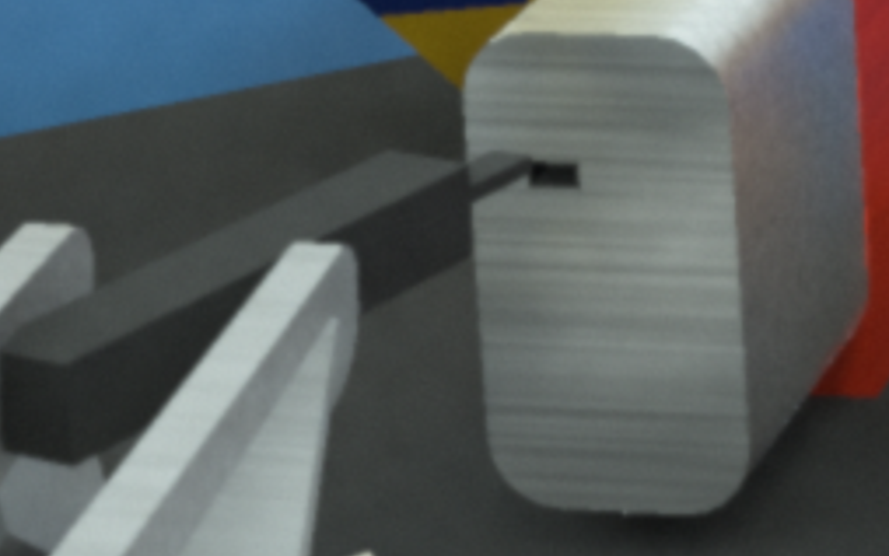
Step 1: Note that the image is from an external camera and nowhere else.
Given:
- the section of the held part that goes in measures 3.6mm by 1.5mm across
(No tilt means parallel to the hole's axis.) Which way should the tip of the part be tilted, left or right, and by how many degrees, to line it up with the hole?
Left, 17.4 degrees

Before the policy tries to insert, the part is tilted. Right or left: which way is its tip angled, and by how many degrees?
Right, 17.4 degrees

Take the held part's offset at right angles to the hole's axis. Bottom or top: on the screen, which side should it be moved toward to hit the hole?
bottom

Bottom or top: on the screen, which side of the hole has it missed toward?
top
